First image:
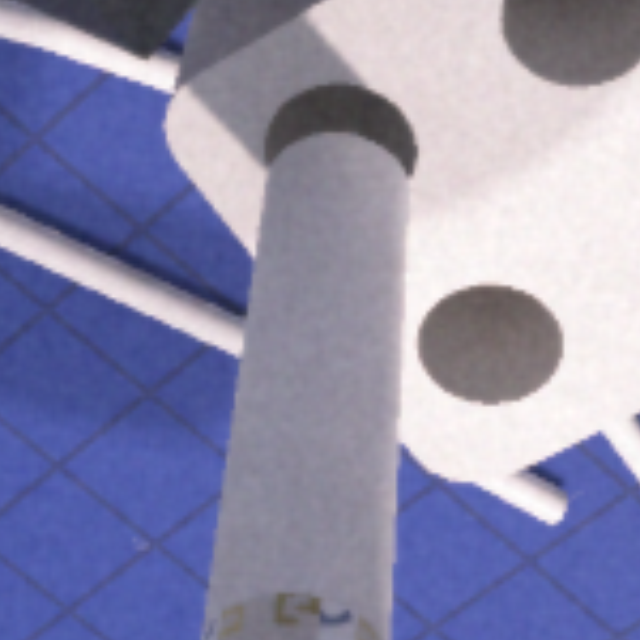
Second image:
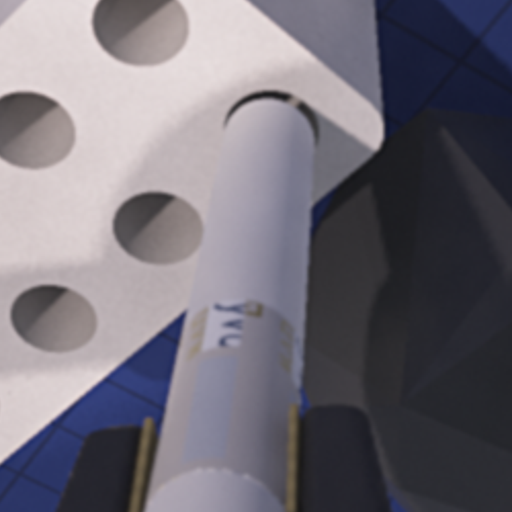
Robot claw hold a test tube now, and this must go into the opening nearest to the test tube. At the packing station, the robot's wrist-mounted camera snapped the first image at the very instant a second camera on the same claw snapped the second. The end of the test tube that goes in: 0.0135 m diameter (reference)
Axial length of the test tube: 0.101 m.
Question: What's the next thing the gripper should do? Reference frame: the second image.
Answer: Tilt the test tube's rear end 9° away from the camera, pivoting on its leading end. Move the test tube 1.2 mm away from the camera. Then slide it straight in.
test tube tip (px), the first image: (338,182)
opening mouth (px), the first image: (340,150)
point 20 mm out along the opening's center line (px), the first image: (329,273)
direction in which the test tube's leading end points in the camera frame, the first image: [0.08, -0.55, 0.83]
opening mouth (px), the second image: (271,130)
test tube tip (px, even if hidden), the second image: (269,138)
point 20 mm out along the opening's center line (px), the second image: (266,219)
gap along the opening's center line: 3.6 mm
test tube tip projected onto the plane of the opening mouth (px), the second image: (270,123)
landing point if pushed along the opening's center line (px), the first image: (340,162)
